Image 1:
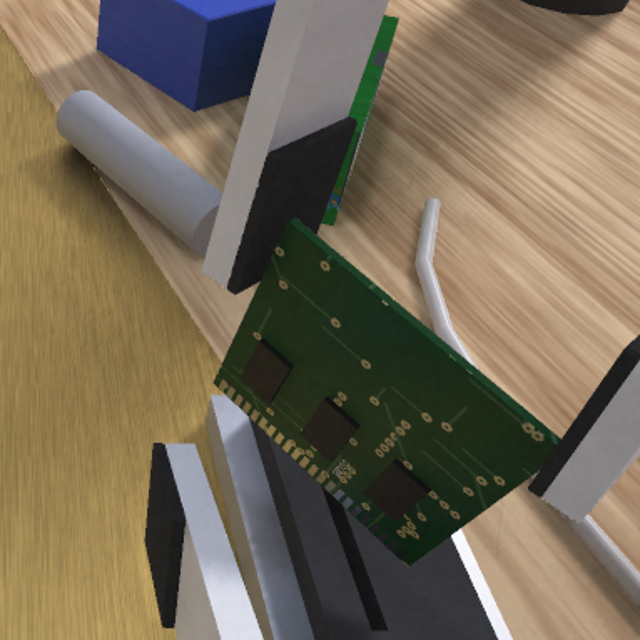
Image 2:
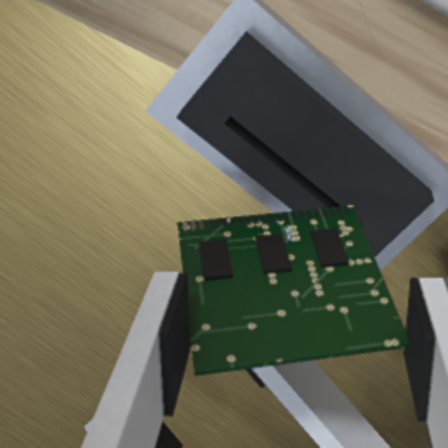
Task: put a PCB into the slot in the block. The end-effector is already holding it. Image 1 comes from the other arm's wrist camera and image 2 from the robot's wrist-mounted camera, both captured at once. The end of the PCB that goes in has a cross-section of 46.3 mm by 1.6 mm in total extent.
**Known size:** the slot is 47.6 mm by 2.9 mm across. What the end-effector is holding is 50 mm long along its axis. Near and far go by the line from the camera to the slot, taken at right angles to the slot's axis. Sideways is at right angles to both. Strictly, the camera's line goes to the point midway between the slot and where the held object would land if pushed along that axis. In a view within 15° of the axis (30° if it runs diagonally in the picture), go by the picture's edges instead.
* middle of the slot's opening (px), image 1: (340, 519)
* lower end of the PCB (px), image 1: (308, 468)
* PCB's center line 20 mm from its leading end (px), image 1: (345, 421)
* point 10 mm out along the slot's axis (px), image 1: (354, 485)
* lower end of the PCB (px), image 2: (266, 215)
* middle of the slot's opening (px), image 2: (295, 175)
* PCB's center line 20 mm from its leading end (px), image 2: (280, 265)
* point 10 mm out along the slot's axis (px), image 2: (293, 190)
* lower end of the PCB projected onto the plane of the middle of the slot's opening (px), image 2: (271, 194)
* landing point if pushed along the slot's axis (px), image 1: (292, 515)
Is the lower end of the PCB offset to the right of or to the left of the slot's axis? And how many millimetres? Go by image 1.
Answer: 8.3 mm left
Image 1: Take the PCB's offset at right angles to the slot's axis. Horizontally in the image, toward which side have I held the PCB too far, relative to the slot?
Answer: The left.
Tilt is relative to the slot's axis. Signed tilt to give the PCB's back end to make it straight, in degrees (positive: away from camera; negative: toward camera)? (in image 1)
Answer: +17°
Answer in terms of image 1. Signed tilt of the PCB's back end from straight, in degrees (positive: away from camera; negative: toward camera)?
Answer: -17°
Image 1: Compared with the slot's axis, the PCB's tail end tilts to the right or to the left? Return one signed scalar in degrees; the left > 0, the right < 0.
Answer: -10
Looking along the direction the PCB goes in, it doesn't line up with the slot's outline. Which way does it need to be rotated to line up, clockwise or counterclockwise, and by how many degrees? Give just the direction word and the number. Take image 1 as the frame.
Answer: clockwise 39
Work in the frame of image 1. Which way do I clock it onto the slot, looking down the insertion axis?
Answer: Clockwise
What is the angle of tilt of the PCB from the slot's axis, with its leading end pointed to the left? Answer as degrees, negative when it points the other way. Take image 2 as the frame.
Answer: 17
